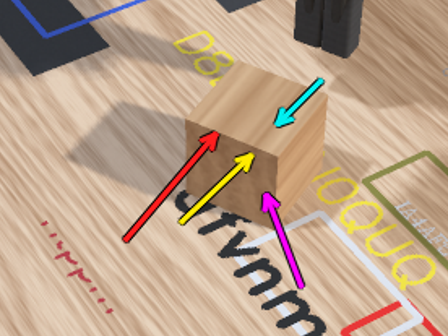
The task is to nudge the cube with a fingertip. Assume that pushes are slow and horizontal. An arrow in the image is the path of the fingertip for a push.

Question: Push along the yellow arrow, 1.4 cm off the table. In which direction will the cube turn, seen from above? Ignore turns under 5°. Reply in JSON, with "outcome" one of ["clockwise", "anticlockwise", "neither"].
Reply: {"outcome": "neither"}
